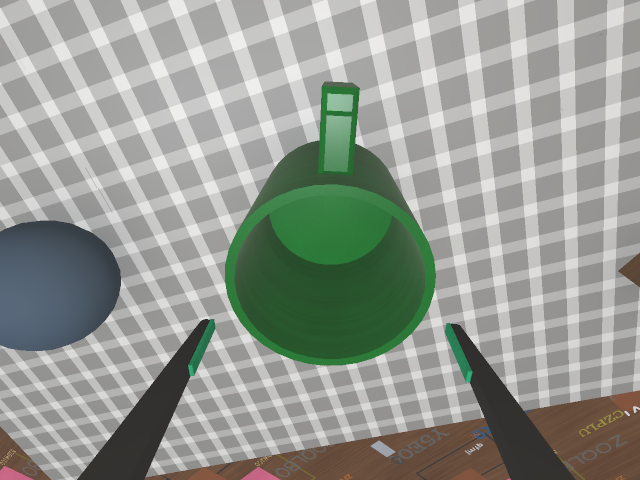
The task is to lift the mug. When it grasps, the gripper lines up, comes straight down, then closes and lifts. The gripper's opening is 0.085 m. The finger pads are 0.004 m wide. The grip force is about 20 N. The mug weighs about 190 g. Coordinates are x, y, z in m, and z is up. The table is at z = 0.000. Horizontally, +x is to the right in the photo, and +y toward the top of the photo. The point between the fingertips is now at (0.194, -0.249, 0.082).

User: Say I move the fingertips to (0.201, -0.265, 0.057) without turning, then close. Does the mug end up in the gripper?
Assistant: No.

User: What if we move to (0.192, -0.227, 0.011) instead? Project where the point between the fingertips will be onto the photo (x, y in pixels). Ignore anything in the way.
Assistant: (328, 203)

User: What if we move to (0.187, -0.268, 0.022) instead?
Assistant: (316, 281)
